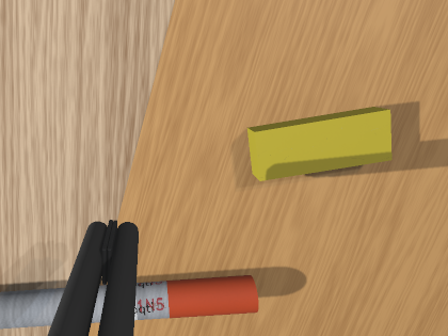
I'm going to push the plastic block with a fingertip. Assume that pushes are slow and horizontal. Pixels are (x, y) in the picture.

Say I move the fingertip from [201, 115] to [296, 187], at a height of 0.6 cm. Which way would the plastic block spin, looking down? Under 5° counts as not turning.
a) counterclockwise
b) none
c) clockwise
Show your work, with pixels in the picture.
In the picture, it goes mostly right.
The center of mass is at [317, 143].
The push's line passes below the center of mass.
Pushing right, below the center of mass, turns it counterclockwise.
Answer: a
